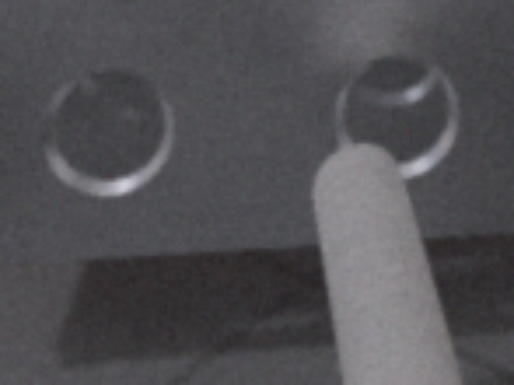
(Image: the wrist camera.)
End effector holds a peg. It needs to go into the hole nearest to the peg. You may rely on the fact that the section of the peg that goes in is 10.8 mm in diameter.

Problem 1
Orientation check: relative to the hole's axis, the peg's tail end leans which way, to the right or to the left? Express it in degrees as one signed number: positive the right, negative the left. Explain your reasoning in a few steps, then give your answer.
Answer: Leading end at (358, 188)
30 mm back along its center line: (396, 354)
If it were straight, that would be at (358, 355)
The difference has a component of 37.3 px to the right
At about 10.34 px/mm, that's 37.3 / 10.34 = 3.6 mm
Its tail end leans asin(3.6 / 30) = 7° that way, so its leading end points to the left
=> 7

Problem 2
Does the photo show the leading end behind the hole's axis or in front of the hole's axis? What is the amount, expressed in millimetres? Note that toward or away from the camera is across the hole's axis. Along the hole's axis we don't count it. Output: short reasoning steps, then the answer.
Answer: Leading end at (358, 188), hole at (397, 116)
Gap along the axis ≈ 11.6 mm
Pushed straight in, it lands at (357, 139)
Its miss has a component of 19.5 px away from the viewer
Scale that way ≈ 7.58 px/mm
Offset = 19.5 / 7.58 = 2.6 mm
=> 2.6 mm behind

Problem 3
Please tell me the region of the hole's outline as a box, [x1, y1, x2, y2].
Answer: [343, 63, 450, 170]
